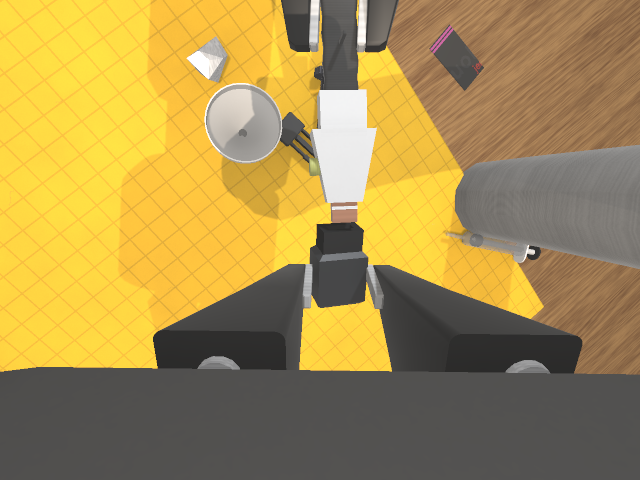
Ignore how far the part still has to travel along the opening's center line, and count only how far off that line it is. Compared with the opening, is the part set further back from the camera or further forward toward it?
Further forward
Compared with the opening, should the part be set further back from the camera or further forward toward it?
Further back
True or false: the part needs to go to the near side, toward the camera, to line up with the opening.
False
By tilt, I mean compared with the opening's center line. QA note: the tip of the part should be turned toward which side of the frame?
Left
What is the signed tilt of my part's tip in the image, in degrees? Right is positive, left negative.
5°
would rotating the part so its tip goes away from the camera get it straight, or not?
yes
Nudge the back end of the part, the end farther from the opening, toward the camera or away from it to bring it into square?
Toward the camera
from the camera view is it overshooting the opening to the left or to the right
to the right
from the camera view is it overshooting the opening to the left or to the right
to the right
